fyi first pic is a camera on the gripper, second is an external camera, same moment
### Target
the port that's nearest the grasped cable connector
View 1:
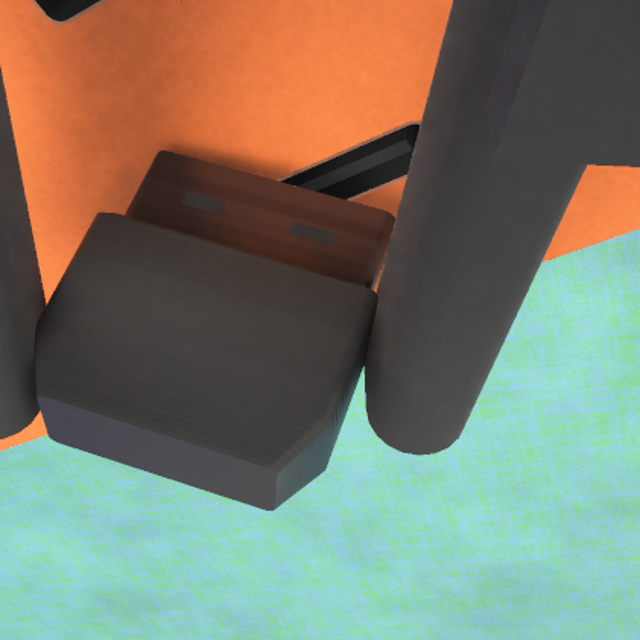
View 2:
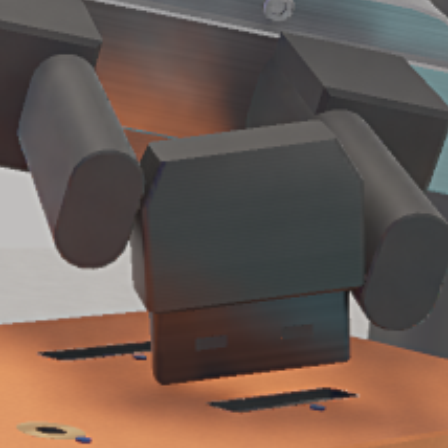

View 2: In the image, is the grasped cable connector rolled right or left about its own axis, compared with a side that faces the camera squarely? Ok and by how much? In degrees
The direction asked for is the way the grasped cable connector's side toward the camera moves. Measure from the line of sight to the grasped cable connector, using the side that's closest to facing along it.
13° right
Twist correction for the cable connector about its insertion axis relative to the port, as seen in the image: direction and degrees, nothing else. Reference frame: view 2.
counterclockwise 36°
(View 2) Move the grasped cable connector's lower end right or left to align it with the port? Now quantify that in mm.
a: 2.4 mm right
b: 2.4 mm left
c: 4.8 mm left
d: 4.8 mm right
d
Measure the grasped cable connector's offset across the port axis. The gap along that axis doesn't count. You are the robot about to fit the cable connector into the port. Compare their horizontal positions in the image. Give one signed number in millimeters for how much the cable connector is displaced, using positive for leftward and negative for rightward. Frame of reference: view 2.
+4.8 mm
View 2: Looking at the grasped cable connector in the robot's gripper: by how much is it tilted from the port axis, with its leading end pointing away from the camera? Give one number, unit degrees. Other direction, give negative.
13
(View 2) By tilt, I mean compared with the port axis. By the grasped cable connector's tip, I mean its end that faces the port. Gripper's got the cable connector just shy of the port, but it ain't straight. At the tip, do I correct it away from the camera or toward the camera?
Toward
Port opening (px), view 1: (321, 186)
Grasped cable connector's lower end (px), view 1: (274, 194)
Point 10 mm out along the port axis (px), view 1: (311, 248)
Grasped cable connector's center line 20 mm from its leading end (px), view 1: (206, 344)
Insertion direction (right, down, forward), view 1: [0.14, -0.76, 0.63]
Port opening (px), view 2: (284, 399)
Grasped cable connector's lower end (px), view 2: (251, 367)
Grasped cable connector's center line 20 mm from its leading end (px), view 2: (245, 231)
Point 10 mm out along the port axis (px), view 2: (293, 328)
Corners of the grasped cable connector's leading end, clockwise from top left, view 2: (150, 372), (342, 348), (353, 362), (158, 387)
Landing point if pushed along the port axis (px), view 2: (247, 395)
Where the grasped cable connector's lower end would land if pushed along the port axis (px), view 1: (279, 171)
